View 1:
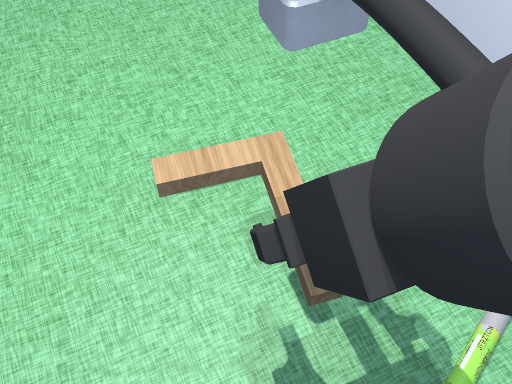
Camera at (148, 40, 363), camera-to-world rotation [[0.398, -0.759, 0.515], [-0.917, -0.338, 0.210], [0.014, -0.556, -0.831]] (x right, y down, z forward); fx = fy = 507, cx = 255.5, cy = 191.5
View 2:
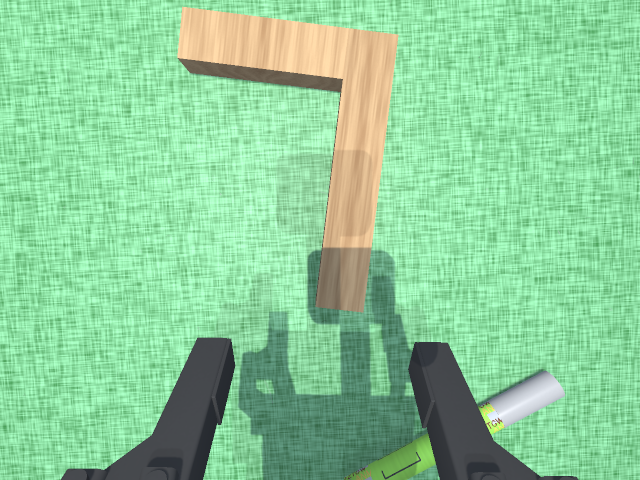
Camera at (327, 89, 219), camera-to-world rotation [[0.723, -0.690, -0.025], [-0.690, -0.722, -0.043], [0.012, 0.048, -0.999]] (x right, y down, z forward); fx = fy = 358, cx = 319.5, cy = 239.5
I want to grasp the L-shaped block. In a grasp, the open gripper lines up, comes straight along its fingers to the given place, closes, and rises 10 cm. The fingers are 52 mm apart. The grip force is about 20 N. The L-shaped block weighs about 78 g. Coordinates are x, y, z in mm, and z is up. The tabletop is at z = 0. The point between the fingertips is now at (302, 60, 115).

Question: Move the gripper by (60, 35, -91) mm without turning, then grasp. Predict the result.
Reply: The fingers miss it, and close on air.
